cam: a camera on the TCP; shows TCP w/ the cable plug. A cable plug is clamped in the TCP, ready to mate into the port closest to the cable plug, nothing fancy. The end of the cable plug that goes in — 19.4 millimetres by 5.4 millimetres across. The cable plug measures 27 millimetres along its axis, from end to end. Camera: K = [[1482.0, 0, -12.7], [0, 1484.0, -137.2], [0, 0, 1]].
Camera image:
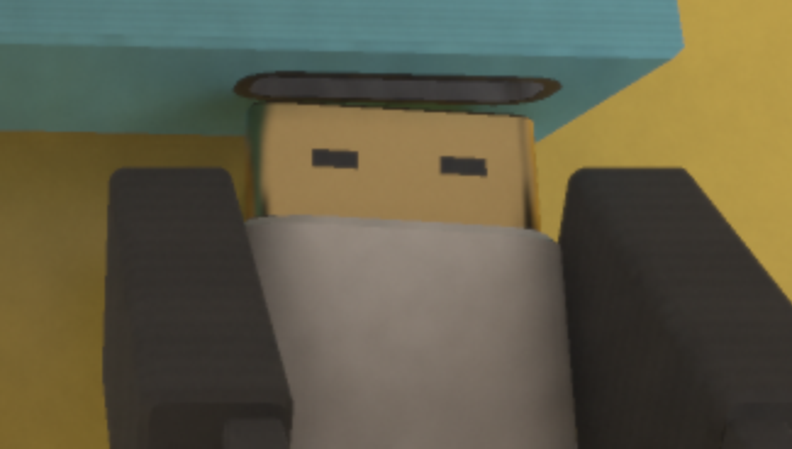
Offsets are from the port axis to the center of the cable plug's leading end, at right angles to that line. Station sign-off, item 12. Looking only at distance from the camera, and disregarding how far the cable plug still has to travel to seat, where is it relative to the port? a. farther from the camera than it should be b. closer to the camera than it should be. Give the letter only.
a
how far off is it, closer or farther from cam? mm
farther, 1 mm
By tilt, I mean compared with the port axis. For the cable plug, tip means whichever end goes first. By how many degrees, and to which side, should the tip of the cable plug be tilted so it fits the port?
2° to the left
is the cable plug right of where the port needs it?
no
